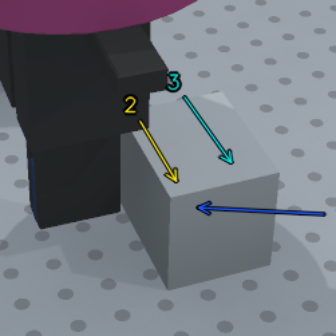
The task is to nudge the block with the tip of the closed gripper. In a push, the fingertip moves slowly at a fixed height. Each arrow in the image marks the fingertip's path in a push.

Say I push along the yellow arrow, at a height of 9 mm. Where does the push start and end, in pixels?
From (139, 120) to (176, 180)

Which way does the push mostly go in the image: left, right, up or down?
down

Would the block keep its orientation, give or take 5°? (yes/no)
yes
